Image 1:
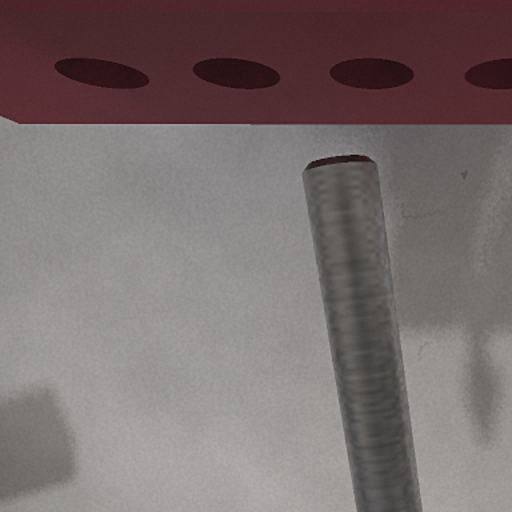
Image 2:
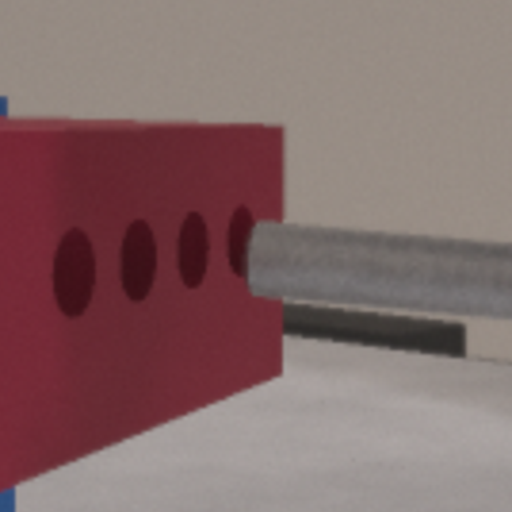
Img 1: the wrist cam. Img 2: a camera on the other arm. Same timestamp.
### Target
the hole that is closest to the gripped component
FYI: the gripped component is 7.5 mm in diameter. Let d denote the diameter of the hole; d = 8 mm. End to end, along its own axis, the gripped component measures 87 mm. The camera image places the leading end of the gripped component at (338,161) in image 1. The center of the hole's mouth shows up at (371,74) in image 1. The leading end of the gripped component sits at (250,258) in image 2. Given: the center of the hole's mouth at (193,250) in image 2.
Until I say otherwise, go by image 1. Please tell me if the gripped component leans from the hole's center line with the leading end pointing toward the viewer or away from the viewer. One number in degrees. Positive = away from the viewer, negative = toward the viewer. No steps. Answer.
-2
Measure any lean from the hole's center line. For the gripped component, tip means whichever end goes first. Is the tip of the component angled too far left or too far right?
Too far left
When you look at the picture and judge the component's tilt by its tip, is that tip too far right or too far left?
The tip is too far left.
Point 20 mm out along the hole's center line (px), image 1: (373,288)
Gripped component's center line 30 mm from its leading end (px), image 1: (380,447)
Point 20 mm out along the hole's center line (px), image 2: (377,260)
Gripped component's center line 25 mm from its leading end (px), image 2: (497,280)
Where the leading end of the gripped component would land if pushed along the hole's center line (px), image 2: (179,254)
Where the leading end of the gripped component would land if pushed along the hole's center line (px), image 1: (336,75)
